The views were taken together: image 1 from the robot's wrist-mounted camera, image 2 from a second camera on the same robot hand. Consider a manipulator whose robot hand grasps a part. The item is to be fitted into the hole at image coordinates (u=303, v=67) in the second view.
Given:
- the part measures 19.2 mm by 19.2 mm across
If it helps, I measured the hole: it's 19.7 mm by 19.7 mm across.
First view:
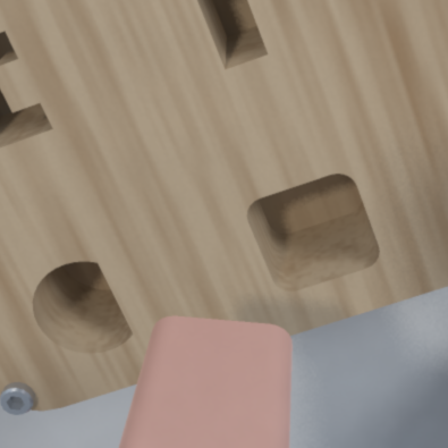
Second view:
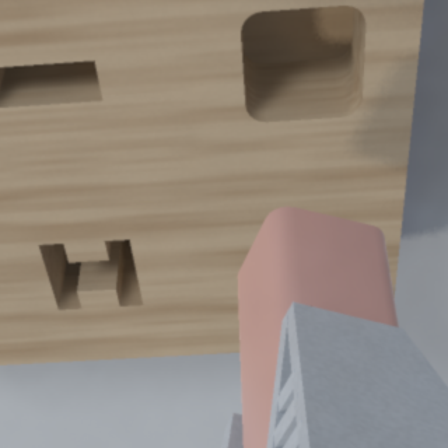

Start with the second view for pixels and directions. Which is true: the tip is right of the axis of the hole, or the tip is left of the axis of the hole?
Left
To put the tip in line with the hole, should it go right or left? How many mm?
Right, 2 mm
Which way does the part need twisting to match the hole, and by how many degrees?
Counterclockwise, 22.3°
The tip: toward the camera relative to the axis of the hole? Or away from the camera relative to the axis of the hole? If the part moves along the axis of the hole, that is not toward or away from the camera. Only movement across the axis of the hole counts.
Away
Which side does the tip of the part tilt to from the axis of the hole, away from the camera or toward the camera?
Toward
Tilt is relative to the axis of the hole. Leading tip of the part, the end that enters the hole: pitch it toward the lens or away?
Away
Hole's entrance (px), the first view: (313, 234)
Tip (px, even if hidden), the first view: (221, 372)
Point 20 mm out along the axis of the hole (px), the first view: (327, 308)
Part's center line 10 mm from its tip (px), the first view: (212, 432)
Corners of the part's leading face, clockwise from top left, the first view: (157, 315), (288, 326), (281, 426), (158, 415)
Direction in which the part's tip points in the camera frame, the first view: [0.08, -0.33, 0.94]
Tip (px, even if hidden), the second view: (308, 255)
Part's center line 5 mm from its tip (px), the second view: (311, 279)
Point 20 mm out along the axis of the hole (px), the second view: (311, 139)
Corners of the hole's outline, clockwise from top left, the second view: (239, 13), (367, 3), (361, 116), (246, 123)
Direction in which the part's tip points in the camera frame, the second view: [-0.02, -0.83, 0.55]
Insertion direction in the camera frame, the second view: [-0.01, -0.77, 0.63]
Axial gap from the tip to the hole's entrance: 27 mm
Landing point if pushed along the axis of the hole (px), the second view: (299, 151)
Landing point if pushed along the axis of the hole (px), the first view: (224, 258)
